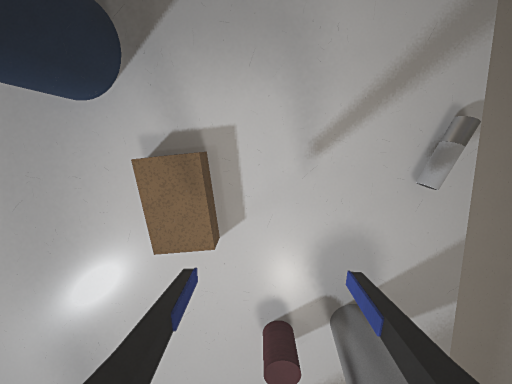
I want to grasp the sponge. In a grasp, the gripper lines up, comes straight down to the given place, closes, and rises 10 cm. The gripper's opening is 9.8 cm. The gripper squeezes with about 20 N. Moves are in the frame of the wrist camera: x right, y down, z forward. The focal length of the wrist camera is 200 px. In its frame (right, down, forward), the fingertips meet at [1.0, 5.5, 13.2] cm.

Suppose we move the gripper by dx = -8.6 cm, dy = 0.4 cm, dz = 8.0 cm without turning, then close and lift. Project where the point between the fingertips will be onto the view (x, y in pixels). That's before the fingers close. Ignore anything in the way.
[184, 247]

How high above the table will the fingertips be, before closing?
0.8 cm

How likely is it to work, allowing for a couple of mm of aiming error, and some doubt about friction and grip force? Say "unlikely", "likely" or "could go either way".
unlikely

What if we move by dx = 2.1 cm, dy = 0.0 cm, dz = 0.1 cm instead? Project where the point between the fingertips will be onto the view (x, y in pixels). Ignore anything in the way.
[303, 275]

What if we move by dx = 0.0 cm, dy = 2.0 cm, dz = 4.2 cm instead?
[267, 278]
